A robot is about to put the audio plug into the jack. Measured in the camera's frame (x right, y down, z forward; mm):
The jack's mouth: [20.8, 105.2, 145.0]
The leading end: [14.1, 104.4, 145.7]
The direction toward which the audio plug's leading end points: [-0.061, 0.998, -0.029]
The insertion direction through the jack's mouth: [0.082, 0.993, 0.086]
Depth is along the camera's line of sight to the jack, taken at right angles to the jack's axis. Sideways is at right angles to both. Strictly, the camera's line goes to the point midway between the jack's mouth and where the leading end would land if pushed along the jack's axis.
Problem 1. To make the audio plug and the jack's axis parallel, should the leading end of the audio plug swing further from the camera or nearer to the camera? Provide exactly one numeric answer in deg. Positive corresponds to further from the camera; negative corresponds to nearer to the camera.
7
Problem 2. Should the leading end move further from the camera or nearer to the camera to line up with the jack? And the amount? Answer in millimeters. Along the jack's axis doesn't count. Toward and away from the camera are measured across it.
nearer, 0.4 mm
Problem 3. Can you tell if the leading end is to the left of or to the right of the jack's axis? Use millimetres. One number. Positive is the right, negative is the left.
-6.7
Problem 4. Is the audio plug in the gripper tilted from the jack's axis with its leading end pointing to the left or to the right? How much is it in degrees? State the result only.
left, 8°
